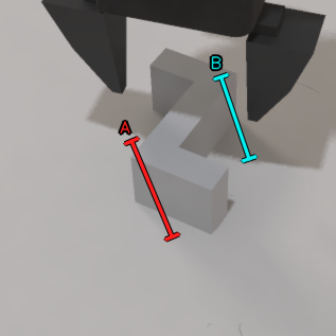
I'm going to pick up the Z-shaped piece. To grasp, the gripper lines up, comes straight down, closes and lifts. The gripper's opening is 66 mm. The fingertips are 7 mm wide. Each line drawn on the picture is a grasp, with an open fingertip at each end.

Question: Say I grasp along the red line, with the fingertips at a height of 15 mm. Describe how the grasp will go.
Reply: It slips out as the fingers close.
